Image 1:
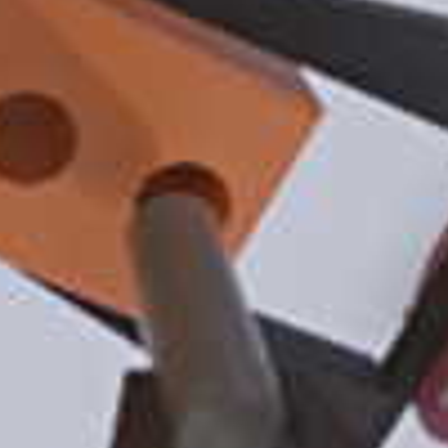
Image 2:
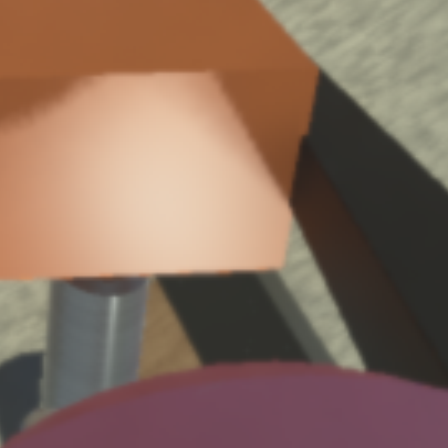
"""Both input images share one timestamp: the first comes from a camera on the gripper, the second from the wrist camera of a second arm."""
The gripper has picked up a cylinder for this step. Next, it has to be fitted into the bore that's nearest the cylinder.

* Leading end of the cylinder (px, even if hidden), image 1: (171, 233)
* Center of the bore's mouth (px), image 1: (182, 208)
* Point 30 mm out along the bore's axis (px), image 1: (207, 289)
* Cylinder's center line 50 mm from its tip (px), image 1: (216, 395)
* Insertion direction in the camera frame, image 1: [-0.03, -0.45, 0.89]
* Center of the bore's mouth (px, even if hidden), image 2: (98, 218)
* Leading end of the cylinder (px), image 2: (100, 252)
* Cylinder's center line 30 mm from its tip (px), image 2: (88, 387)
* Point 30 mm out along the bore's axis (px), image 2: (85, 360)
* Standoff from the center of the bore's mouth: 9.0 mm
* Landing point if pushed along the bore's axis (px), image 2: (104, 208)
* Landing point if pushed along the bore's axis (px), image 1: (165, 211)
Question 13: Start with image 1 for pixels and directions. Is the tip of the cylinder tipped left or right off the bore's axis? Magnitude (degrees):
0.0°
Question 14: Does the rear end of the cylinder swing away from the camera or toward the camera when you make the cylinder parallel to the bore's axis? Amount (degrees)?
0.0°
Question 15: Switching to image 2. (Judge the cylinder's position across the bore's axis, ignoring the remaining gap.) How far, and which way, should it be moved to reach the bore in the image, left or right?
0.9 mm left
